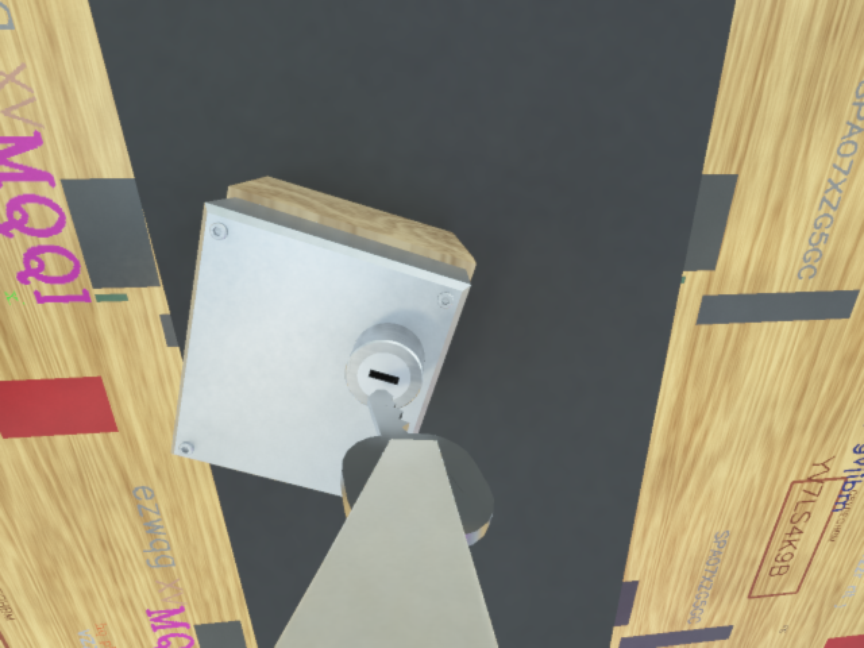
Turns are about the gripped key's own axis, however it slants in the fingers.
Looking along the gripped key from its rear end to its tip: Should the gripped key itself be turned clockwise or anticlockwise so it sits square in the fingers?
anticlockwise
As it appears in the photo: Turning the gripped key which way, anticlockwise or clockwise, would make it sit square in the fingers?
anticlockwise
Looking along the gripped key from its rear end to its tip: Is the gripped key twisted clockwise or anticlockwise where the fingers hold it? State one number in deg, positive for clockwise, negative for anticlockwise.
+7.9
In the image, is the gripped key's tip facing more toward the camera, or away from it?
away
